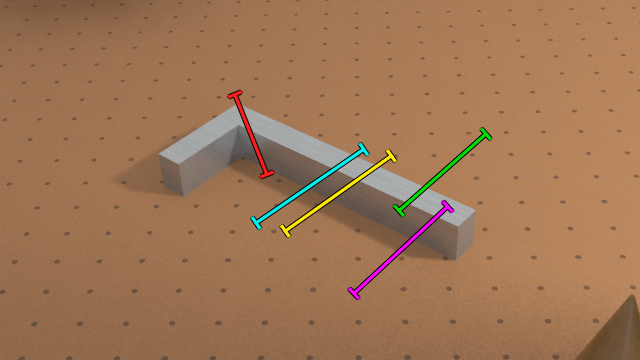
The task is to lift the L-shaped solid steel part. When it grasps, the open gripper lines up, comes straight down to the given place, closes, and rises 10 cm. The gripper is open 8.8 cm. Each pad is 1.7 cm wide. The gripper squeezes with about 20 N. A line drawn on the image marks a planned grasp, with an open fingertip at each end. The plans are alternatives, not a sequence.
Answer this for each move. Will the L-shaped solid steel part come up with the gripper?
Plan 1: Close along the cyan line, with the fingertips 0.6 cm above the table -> Yes
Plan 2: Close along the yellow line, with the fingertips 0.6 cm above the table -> Yes
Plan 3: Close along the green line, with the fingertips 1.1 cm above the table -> No
